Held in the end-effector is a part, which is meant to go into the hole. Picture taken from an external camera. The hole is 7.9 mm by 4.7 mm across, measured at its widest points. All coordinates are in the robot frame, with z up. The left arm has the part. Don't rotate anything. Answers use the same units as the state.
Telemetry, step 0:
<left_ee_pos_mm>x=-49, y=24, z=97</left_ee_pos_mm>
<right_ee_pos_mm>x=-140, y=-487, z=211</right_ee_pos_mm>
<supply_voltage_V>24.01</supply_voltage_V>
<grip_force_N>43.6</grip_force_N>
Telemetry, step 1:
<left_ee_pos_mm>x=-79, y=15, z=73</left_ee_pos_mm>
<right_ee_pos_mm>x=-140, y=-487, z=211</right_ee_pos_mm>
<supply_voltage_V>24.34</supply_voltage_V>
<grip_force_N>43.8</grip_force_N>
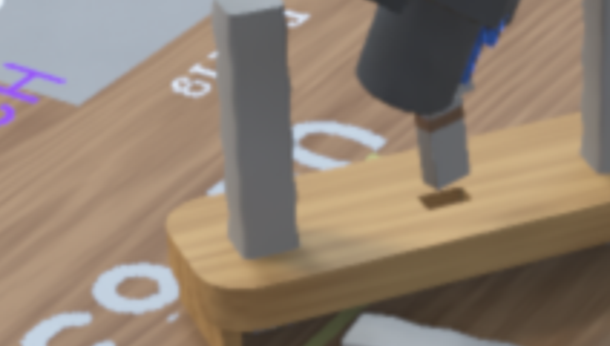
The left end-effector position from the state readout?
x=-79, y=15, z=73
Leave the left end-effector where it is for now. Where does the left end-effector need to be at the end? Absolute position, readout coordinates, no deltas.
x=-79, y=15, z=73
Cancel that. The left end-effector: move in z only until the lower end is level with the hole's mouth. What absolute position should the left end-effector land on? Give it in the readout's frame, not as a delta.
x=-79, y=15, z=64
